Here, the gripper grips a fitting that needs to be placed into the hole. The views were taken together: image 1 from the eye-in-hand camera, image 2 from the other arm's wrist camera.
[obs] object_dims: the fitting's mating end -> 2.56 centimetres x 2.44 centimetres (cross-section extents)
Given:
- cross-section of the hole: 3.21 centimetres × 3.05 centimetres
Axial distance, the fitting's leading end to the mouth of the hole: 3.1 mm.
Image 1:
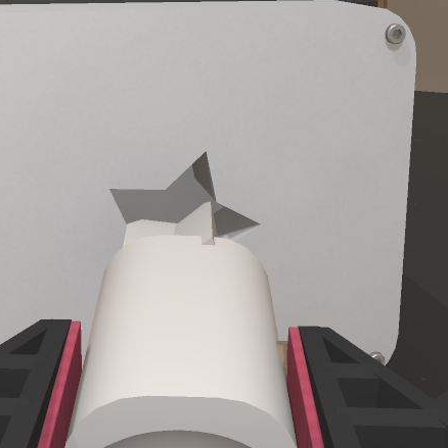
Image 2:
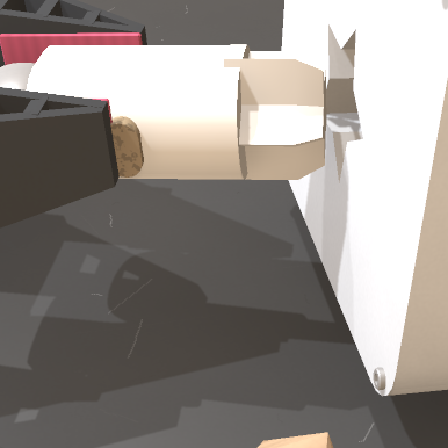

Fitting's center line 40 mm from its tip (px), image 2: (123, 111)
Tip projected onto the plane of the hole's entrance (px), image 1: (182, 243)
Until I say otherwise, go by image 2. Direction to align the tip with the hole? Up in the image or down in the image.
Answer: Up
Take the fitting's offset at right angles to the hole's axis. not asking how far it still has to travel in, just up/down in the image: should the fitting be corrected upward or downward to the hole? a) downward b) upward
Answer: b
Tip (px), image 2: (324, 112)
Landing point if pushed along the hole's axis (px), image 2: (339, 111)
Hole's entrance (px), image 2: (340, 98)
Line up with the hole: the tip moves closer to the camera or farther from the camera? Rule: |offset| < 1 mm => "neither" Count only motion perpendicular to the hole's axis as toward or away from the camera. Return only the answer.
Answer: neither
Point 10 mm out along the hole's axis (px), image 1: (193, 252)
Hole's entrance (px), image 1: (179, 232)
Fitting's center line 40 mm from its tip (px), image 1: (182, 391)
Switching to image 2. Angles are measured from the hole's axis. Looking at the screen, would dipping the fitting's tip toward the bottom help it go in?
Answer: No
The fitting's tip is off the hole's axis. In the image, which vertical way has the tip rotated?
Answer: Down
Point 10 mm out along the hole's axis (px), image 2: (290, 100)
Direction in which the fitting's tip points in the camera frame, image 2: [1.00, 0.01, -0.07]
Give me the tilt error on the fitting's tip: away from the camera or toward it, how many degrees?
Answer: Toward the camera, 17°
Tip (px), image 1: (186, 249)
